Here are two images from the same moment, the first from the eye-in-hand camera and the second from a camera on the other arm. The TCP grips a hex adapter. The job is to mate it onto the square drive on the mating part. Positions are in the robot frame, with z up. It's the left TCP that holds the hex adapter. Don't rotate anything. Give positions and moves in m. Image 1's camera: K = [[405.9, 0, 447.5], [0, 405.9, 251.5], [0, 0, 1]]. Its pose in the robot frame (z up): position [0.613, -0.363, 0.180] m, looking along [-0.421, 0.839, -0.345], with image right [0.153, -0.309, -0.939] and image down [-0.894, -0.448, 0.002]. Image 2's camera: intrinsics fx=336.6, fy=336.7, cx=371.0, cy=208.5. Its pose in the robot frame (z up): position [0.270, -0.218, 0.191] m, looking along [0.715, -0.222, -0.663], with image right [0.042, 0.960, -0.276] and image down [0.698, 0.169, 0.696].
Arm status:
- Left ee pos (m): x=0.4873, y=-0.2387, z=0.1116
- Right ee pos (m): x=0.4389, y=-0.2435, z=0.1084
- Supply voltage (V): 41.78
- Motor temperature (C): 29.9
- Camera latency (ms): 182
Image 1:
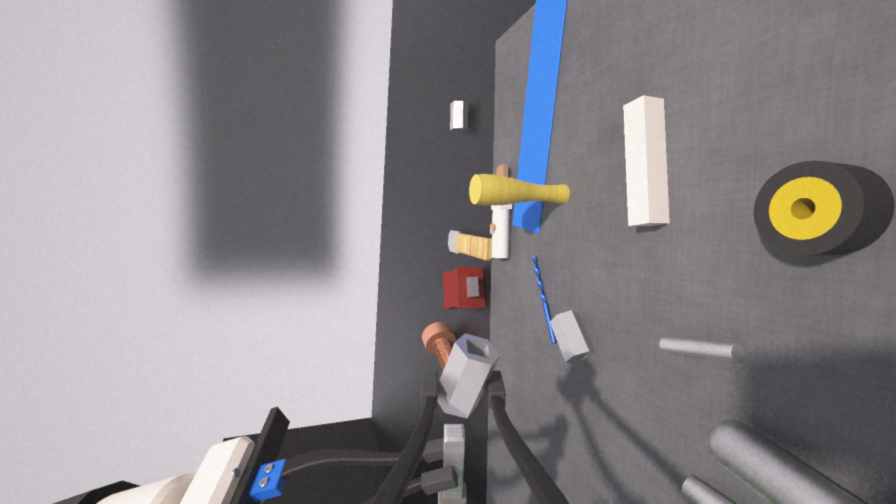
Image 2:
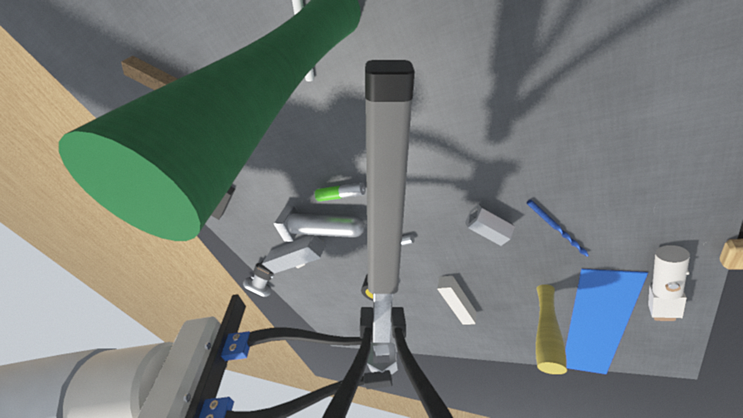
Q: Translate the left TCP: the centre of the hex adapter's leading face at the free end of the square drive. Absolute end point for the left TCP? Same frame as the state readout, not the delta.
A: x=0.4685, y=-0.2389, z=0.1087
